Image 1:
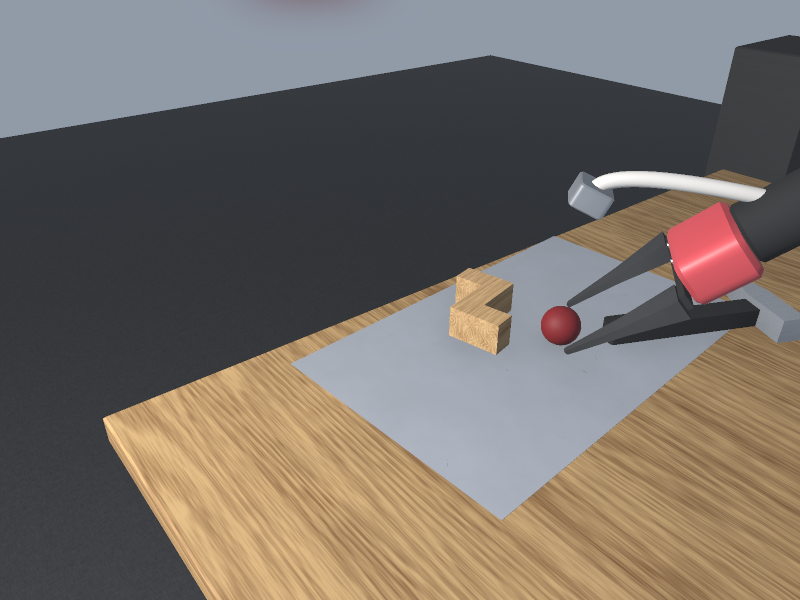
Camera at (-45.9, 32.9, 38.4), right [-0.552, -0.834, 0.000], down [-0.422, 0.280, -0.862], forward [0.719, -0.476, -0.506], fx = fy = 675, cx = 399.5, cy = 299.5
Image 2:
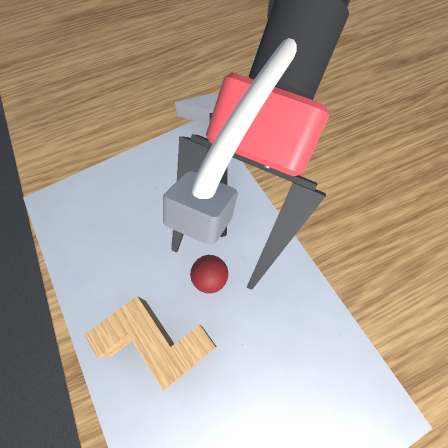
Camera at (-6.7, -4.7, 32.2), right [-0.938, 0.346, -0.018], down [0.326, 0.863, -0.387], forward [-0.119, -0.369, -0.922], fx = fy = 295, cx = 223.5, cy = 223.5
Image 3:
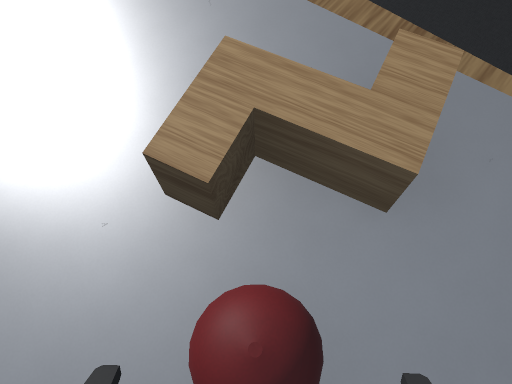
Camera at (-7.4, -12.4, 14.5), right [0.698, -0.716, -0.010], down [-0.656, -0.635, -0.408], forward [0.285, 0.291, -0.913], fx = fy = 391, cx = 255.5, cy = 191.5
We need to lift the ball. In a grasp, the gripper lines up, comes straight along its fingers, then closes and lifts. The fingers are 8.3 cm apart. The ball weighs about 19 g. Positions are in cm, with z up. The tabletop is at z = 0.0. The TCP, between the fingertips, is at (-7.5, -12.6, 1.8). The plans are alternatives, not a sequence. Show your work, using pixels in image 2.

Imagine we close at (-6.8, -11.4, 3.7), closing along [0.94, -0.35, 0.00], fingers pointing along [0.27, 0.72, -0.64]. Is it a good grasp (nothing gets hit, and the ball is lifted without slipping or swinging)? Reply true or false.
Open fingertips: (164, 277) and (249, 277)
Their height above the table: 3.7 cm
Way in: clear.
The fingers overlap it by 0.6 cm from their tips.
They meet a corner or a slope.
That's too steep for friction to hold.
Answer: false

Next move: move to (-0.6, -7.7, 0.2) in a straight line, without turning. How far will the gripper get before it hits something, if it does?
Path of the gripper's tip: (210, 268) to (163, 340)
Height above the table: 1.8 cm to 0.2 cm
After 6.1 cm, a finger hits the Z-shaped piece at (142, 301).
Answer: About 6.1 cm
